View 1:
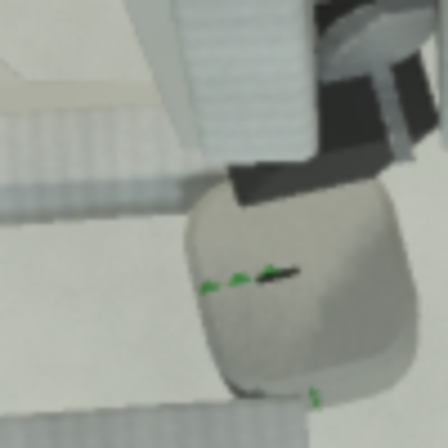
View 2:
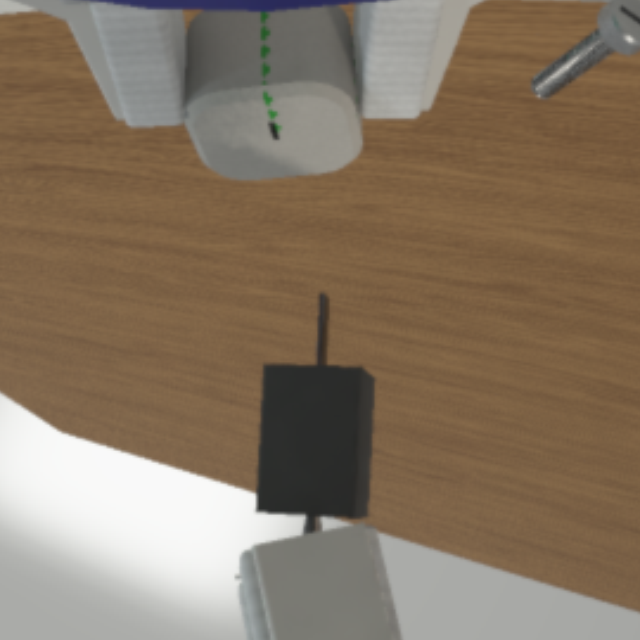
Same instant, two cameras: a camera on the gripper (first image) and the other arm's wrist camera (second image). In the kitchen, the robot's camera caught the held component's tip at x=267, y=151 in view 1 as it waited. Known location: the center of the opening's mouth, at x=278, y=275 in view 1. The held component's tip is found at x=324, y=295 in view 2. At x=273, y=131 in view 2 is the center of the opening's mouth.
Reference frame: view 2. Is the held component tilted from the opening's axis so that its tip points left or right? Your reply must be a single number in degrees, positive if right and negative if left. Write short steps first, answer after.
Tip at x=324, y=295
20 mm back along its center line: x=316, y=459
If it were straight, that would be at x=327, y=451
The difference has a component of 10.0 px left
At about 8.44 px/mm, that's 10.0 / 8.44 = 1.2 mm
Its back end leans asin(1.2 / 20) = 3° that way, so its tip points right
Answer: 3

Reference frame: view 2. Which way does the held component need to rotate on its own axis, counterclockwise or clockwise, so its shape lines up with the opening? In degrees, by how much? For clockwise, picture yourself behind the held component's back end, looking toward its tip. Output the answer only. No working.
2 degrees clockwise

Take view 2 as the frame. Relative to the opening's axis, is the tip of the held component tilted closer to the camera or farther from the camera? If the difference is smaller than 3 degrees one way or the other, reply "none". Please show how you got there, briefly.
If it were straight, the held component would be seen about 64° from end-on
It's seen about 79° from end-on
Its back end leans 79 - 64 = 15° farther from the camera, so its tip points closer to the camera
Answer: Closer

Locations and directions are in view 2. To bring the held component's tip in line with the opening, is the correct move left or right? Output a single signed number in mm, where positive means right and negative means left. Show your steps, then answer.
Tip at x=324, y=295, opening at x=273, y=131
Gap along the axis ≈ 23.9 mm
Pushed straight in, it lands at x=319, y=134
Its miss has a component of 45.5 px right
Scale that way ≈ 7.6 px/mm
Offset = 45.5 / 7.6 = 6.0 mm
Answer: -6.0

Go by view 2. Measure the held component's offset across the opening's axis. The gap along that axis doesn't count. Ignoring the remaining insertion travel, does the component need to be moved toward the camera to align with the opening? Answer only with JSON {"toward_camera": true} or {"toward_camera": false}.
{"toward_camera": true}

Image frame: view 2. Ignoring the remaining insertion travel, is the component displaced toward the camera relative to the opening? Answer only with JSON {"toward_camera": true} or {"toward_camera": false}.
{"toward_camera": false}
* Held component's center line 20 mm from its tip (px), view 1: x=322, y=93
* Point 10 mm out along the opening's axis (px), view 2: x=274, y=195
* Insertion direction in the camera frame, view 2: [0.03, -0.95, 0.31]
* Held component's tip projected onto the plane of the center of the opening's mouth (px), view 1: x=282, y=215

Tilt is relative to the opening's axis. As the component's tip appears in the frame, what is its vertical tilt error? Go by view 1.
Tip tilted up
